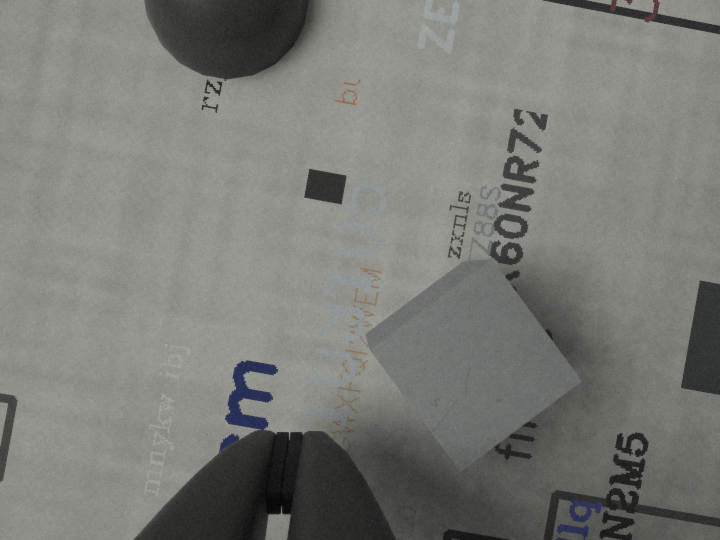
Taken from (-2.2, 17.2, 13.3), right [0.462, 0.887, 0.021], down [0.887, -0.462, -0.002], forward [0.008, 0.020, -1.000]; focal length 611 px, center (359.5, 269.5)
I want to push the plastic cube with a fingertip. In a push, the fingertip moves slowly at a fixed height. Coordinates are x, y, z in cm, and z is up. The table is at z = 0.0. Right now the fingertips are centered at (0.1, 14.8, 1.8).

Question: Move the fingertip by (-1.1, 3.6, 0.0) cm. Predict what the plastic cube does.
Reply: It slides, and turns clockwise by about 40° (seen from above).
